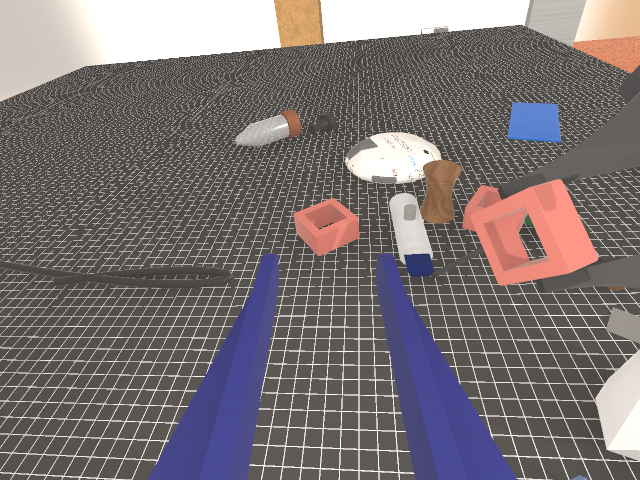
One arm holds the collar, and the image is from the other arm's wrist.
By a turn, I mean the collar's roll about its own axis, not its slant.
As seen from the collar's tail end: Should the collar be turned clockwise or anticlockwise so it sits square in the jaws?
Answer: clockwise
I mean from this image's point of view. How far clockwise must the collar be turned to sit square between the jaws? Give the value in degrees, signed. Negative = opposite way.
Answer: -5
